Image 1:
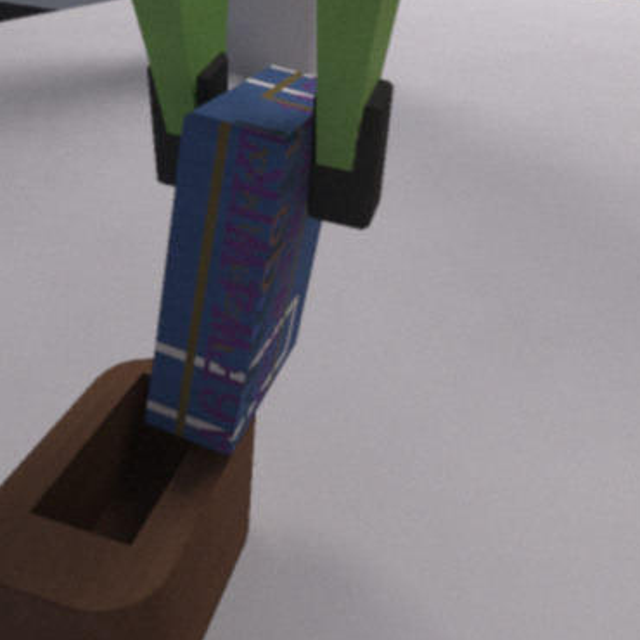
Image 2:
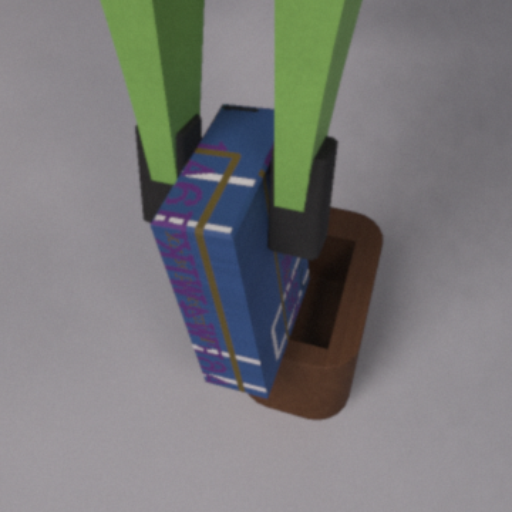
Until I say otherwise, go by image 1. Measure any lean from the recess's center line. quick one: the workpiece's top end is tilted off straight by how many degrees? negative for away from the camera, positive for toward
+2°
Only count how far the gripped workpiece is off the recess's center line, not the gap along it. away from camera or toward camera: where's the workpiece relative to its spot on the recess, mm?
away from camera, 13.0 mm
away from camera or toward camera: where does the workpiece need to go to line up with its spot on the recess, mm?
toward camera, 13.0 mm
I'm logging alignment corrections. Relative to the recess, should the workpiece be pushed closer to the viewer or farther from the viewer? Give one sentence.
It should be pushed closer to the viewer.
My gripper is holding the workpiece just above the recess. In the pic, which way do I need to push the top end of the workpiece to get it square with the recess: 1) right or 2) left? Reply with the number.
2
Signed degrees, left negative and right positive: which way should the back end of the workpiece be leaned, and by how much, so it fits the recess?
-6°
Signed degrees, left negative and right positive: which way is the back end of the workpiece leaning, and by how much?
+6°
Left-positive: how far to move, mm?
14.5 mm
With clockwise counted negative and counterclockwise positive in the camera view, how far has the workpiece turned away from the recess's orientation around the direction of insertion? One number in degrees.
-2°
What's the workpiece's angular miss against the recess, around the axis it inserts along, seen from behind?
2 degrees clockwise
